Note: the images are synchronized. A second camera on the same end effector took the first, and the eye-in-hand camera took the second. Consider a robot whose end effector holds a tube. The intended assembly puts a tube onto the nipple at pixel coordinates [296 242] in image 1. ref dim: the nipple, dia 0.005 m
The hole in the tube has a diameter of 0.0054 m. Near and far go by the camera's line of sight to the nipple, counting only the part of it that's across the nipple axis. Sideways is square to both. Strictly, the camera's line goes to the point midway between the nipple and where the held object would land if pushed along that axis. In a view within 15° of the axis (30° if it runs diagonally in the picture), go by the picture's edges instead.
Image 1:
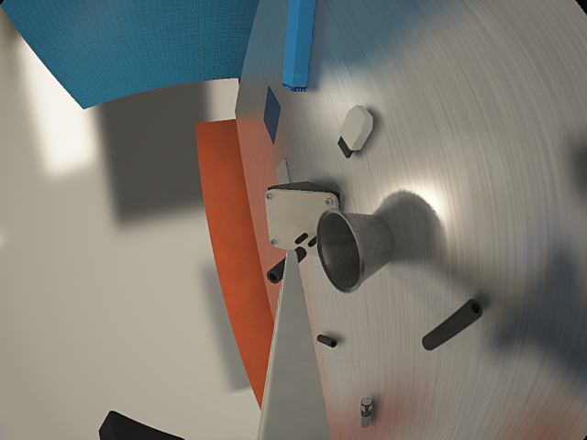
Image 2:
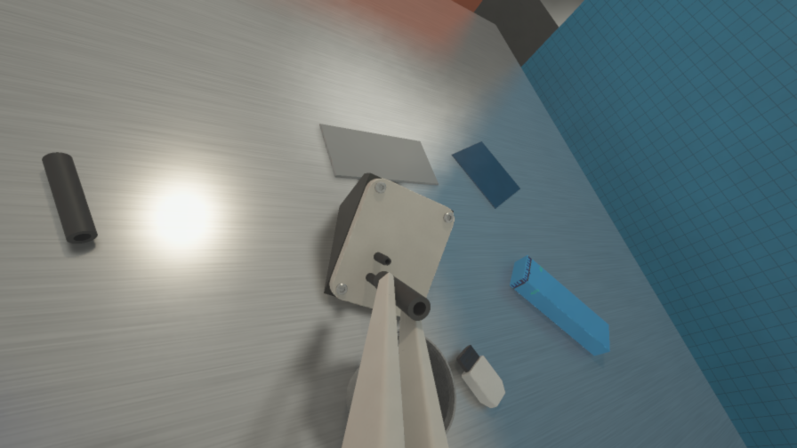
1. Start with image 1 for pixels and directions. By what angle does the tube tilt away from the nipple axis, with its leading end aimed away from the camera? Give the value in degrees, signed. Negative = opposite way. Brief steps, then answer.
If it were straight, the tube would be seen about 41° from end-on
It's seen about 38° from end-on
Its back end leans 41 - 38 = 3° nearer to the camera, so its leading end points further from the camera
=> 3

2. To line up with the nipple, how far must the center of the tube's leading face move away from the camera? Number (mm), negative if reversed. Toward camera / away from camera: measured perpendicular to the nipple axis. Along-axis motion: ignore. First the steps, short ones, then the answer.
Image 1: leading end at (301, 252), nipple at (296, 242)
Image 2: leading end at (382, 280), nipple at (387, 261)
Let g be the gap along the axis, d the offset away from image 1's camera, and s the offset downward in image 1
s ≈ 8.0 mm
In image 1 it looks 2.1 mm out along the axis: 0.64 g + 0.77 d - 0.03 s = 2.1
In image 2 it looks 2.0 mm out along the axis: 0.41 g - 0.71 d - 0.58 s = 2.0
Solving: g = 8.8 mm, d = -4.3 mm
=> 4.3

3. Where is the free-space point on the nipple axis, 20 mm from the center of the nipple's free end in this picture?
(282, 253)

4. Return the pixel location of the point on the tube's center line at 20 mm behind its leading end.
(287, 264)

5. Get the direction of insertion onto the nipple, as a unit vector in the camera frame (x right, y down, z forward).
[0.53, -0.34, 0.78]

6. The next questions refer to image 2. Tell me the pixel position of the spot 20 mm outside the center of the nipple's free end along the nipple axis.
(404, 270)

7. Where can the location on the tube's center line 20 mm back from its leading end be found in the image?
(400, 294)

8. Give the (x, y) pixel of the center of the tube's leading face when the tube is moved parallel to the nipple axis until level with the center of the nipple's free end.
(376, 276)

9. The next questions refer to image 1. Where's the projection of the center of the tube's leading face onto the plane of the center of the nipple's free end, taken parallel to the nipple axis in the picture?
(306, 247)

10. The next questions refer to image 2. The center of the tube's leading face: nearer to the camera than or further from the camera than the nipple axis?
nearer
